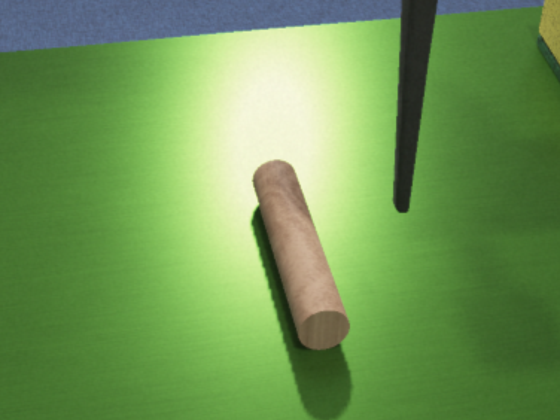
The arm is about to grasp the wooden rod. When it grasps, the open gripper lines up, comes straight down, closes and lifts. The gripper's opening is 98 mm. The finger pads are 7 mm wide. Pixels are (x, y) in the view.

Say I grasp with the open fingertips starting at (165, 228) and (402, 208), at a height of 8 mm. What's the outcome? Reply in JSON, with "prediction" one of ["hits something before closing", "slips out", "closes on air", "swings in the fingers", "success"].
{"prediction": "success"}
